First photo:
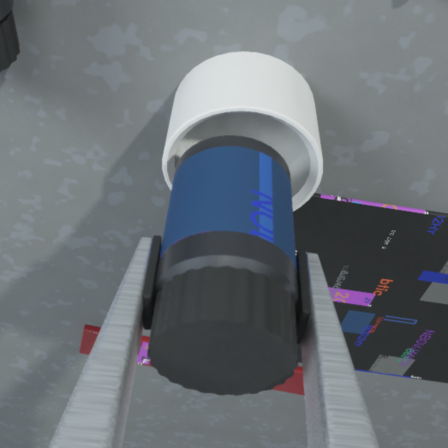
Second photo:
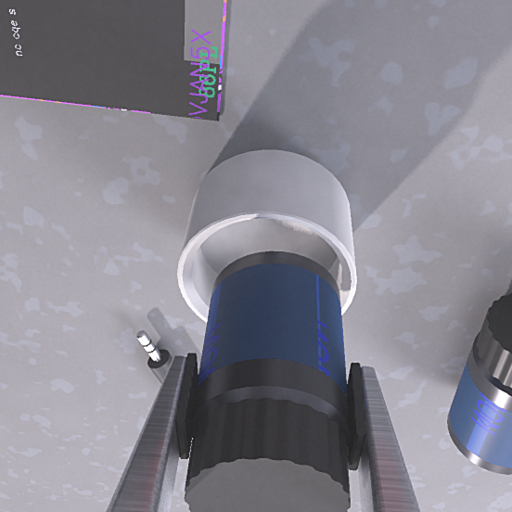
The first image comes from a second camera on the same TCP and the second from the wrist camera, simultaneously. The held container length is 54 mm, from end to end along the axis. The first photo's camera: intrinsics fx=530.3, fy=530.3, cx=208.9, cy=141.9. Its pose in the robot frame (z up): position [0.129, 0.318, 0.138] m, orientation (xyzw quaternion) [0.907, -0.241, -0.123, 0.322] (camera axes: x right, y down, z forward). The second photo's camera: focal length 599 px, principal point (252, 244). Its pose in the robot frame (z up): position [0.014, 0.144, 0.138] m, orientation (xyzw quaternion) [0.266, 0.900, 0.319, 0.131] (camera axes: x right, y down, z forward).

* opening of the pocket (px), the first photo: (241, 171)
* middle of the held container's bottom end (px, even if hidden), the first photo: (232, 174)
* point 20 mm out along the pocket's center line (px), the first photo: (240, 225)
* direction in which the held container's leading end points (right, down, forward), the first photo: [0.07, -0.65, 0.76]
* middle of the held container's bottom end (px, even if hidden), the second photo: (275, 294)
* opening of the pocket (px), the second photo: (266, 283)
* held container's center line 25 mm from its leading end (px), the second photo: (272, 374)
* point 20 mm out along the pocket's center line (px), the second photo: (261, 344)
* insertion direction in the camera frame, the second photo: [0.07, -0.64, 0.76]
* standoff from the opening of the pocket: 3 mm
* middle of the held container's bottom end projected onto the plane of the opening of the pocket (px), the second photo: (276, 286)
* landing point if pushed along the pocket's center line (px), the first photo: (232, 168)
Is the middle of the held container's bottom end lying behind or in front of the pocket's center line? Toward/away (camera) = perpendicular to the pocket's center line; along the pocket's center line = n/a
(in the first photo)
in front
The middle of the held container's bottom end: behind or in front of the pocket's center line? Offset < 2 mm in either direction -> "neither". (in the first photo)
neither
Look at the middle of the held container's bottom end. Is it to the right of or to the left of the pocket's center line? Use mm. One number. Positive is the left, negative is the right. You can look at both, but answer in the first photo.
3
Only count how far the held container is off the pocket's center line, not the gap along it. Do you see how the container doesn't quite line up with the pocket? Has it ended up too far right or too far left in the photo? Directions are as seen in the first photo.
It's ended up too far left.
